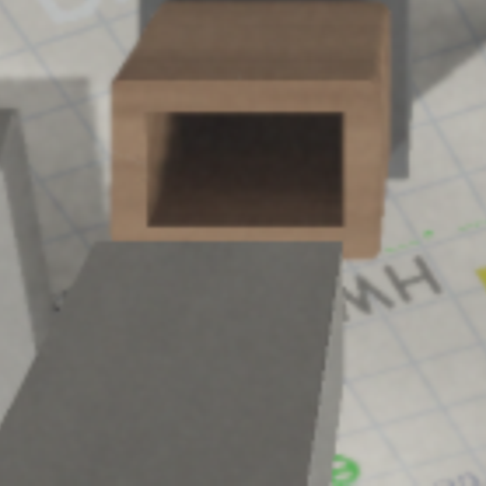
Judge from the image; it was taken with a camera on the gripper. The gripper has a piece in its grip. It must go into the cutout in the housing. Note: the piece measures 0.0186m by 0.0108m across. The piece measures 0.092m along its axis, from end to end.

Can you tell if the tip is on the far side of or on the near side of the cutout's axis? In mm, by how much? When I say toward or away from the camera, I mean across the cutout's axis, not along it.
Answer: Near side, 3.4 mm
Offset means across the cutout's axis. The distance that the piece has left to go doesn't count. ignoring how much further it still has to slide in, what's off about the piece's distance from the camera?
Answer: it's too close
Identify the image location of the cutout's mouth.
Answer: x=245, y=169
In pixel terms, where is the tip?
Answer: x=220, y=309
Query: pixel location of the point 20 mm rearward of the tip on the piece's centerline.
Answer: x=183, y=432
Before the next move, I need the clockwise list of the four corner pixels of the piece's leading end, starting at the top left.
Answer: x=103, y=246, x=336, y=246, x=336, y=372, x=104, y=372
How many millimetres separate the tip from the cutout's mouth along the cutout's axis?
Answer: 40.9 mm
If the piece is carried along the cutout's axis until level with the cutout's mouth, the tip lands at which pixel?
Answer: x=270, y=141
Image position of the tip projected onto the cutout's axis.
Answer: x=187, y=345
